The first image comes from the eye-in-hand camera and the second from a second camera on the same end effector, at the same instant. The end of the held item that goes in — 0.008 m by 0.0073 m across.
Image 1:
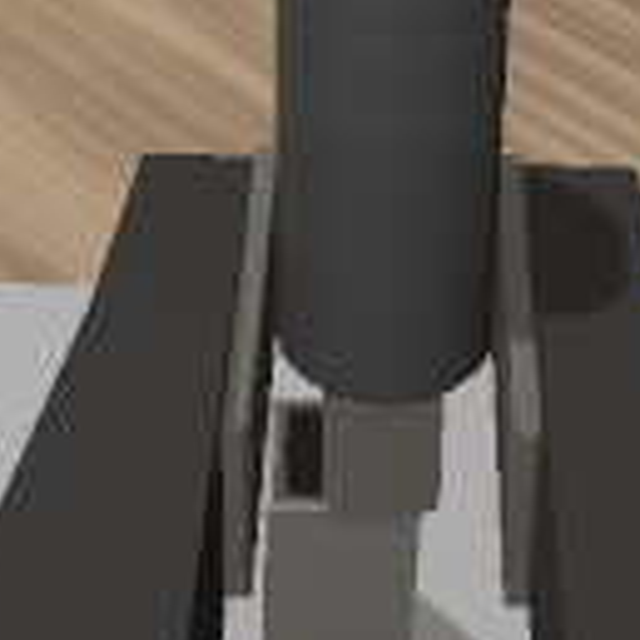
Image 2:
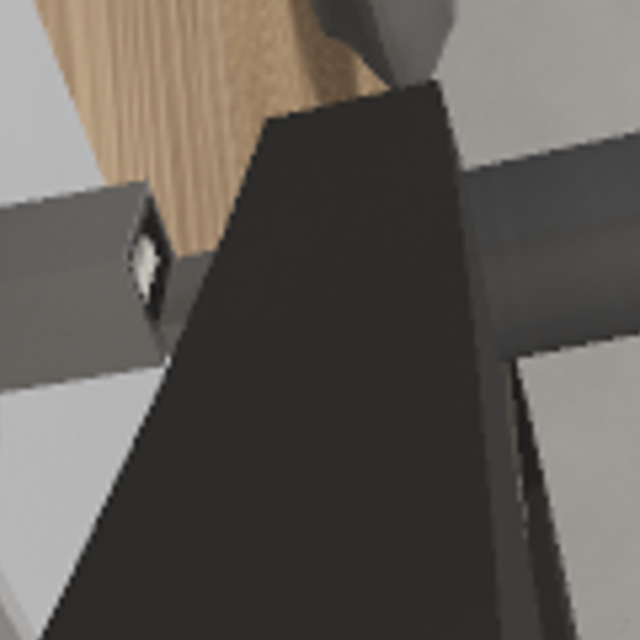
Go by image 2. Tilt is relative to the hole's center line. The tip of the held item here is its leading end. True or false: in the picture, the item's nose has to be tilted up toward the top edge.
True
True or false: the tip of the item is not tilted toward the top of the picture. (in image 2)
True
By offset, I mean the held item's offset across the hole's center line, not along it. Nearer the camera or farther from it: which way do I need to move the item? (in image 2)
Farther from it.
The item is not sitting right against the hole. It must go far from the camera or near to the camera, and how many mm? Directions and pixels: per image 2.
Far from the camera, by 2.5 mm.
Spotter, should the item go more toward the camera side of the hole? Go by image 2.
No
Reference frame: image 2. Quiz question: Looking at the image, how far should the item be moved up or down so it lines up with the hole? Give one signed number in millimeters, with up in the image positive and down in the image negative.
+4.7 mm
